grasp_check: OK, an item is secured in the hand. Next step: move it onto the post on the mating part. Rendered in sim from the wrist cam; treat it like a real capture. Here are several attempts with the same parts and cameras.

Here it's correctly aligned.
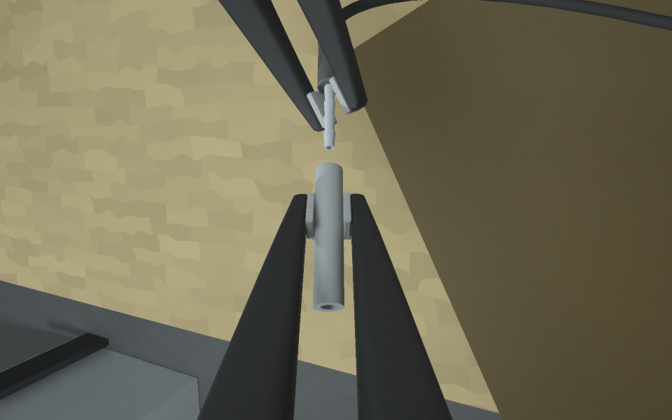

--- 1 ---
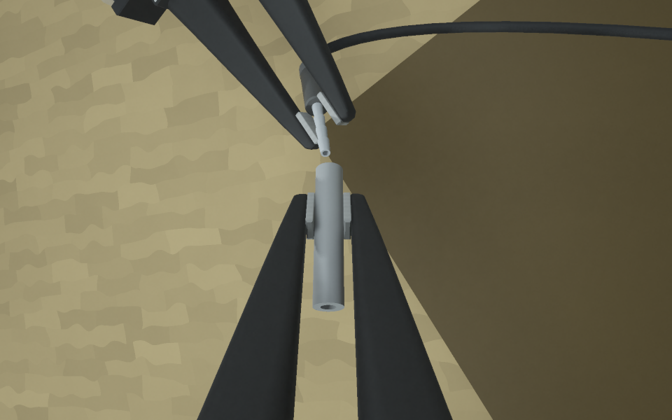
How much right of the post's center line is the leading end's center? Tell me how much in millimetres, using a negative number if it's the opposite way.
+0.2
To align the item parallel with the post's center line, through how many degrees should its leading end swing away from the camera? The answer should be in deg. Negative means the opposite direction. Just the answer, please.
+13
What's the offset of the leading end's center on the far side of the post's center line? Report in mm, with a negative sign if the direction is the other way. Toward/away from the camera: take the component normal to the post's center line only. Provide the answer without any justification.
+1.7
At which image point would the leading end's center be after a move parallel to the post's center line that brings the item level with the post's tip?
[326, 156]

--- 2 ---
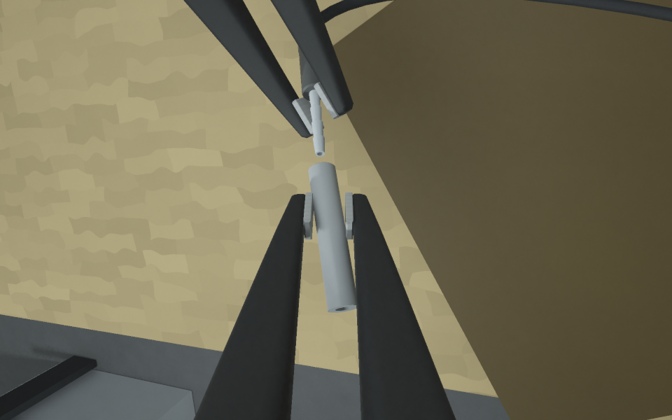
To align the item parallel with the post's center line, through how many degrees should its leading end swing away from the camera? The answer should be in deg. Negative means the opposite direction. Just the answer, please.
+5
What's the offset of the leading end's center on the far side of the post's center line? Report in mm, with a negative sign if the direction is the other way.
-2.5
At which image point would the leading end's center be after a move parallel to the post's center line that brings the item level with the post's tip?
[319, 149]

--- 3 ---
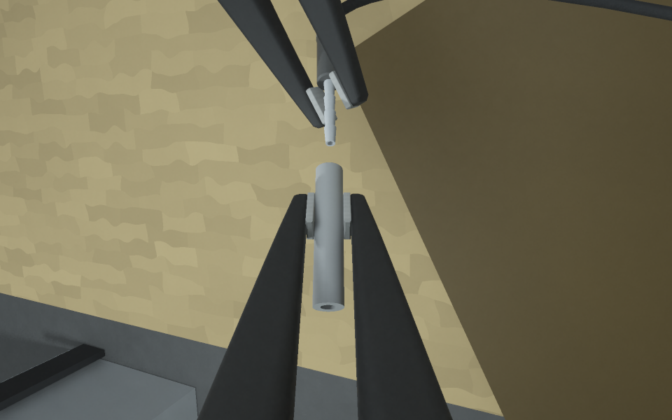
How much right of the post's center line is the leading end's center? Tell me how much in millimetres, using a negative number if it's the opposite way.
-0.6
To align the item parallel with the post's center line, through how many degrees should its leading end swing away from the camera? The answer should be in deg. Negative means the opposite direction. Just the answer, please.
+1
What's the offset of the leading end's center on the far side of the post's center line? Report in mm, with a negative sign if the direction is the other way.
+4.1
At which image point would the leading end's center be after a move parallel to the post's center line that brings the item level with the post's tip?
[329, 150]

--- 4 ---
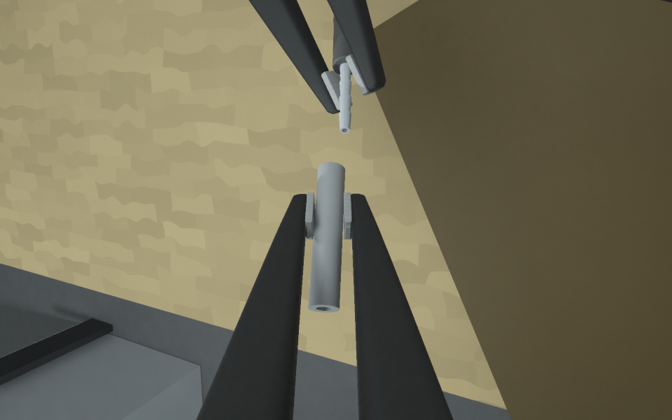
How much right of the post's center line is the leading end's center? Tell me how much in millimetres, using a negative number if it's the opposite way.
-4.3
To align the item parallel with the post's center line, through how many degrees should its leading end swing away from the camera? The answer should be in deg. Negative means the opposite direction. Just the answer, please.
+1
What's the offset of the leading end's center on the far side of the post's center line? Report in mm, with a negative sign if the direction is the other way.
+9.9
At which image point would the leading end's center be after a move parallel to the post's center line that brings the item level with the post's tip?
[332, 147]

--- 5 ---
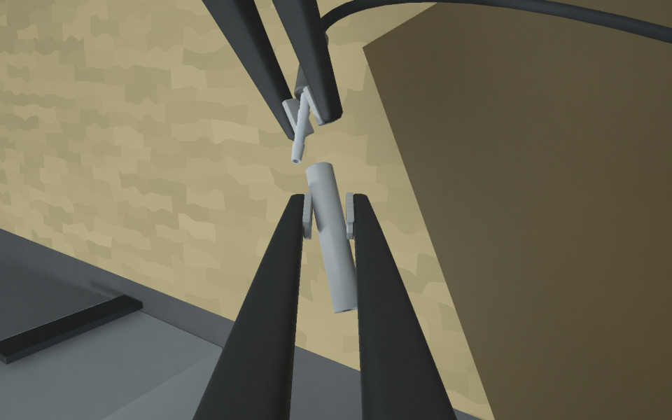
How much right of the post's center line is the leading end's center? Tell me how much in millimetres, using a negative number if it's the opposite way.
+8.2
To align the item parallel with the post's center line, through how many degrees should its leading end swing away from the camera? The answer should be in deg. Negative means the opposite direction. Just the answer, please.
+5
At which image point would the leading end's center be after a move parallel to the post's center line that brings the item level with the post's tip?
[319, 164]

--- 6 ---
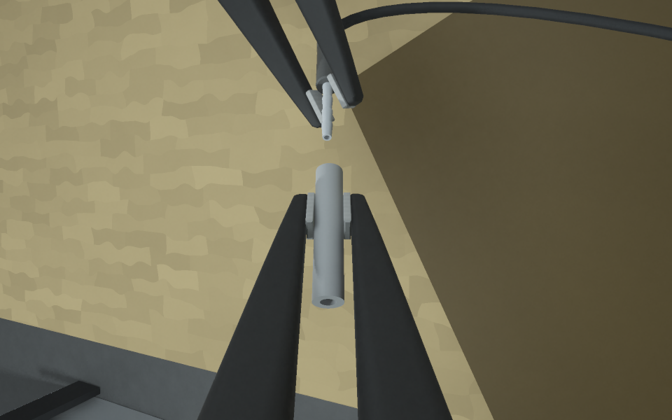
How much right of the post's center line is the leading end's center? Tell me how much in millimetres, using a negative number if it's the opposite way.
+1.0
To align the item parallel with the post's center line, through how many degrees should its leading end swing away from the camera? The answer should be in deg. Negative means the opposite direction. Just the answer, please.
0
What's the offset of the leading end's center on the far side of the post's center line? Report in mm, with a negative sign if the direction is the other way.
-0.4
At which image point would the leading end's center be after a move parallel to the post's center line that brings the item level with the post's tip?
[329, 136]

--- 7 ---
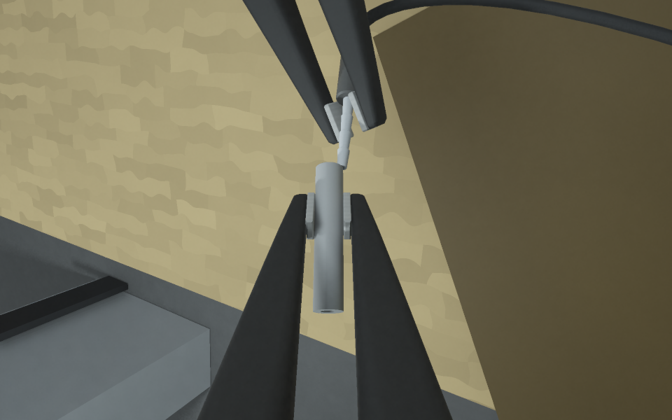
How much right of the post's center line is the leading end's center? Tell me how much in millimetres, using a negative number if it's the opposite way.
-4.3
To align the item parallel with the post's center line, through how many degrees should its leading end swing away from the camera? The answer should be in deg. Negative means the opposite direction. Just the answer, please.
+3
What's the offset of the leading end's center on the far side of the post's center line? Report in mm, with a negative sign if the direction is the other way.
-0.2
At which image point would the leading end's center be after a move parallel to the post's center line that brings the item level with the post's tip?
[329, 166]
